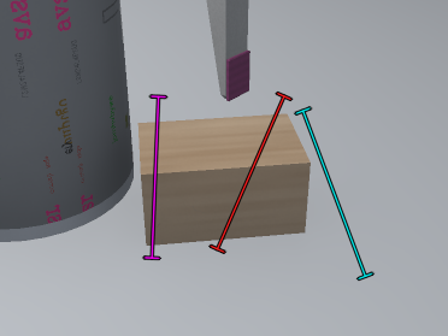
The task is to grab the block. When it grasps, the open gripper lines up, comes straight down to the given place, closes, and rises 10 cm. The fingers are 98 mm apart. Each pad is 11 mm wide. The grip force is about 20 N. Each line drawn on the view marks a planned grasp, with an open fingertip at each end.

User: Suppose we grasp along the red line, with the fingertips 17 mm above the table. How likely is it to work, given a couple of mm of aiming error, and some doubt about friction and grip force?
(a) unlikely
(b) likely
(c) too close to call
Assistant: b
